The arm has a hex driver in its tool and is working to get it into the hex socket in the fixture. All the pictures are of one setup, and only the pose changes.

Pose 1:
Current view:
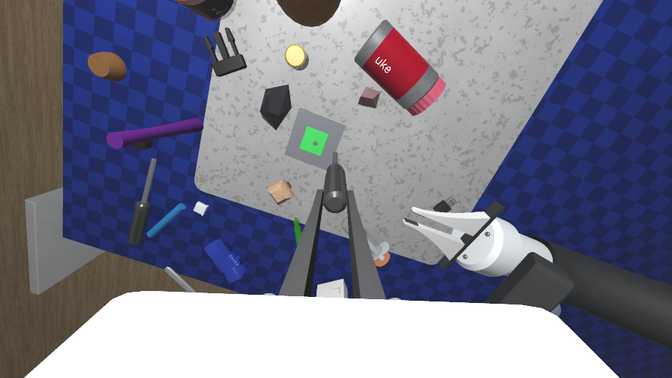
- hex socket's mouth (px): (315, 144)
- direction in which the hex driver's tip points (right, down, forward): [0.01, -0.35, 0.94]

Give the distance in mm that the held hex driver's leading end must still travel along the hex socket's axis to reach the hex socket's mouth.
Can't tell exactly when looking along the axis: about 0 to 21 mm. A look from the side would help.

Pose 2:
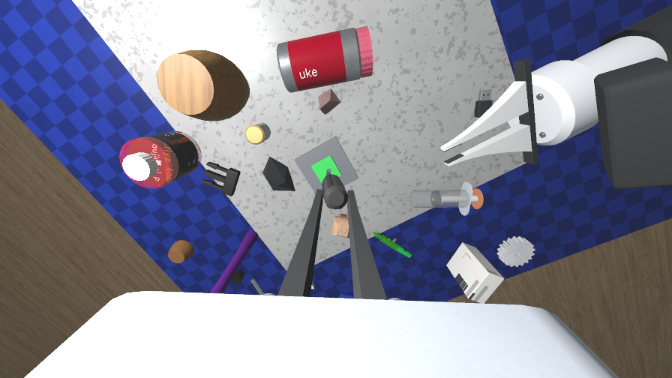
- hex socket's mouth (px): (329, 171)
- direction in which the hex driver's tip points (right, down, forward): [-0.05, -0.15, 0.99]

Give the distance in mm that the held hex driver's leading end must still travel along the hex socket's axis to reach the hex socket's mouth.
Can't tell exactly from this far: about 0 to 16 mm. A closer look would settle it.

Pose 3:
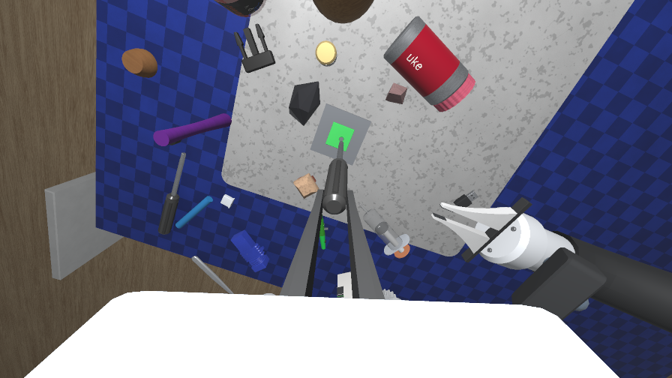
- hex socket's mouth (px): (341, 139)
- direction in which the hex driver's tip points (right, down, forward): [0.07, -0.44, 0.89]

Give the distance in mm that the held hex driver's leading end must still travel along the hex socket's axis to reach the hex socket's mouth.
Can't tell exactly when looking along the axis: about 0 to 32 mm. A look from the side would help.
